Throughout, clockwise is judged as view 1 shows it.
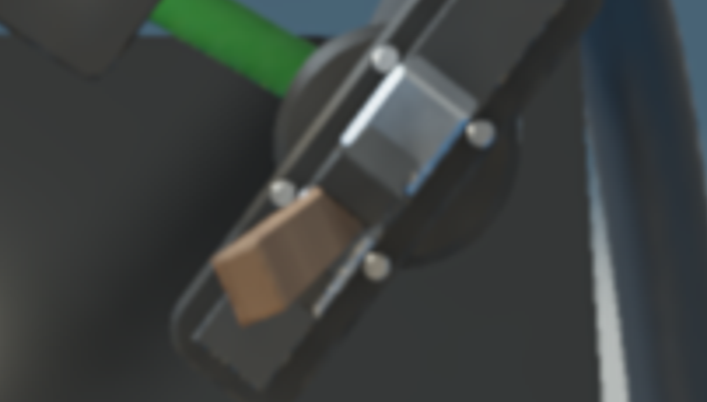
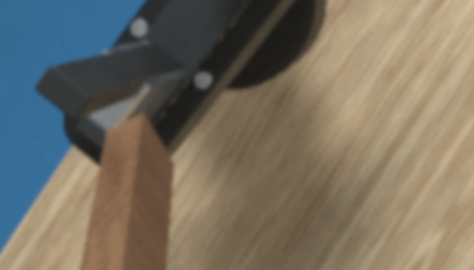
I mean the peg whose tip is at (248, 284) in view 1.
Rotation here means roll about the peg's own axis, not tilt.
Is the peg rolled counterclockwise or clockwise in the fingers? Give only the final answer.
Clockwise
